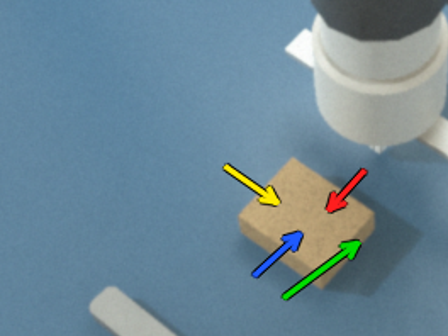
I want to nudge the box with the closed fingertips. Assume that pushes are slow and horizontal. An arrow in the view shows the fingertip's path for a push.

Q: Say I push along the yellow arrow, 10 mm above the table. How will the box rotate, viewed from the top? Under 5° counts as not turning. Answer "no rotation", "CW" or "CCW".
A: no rotation
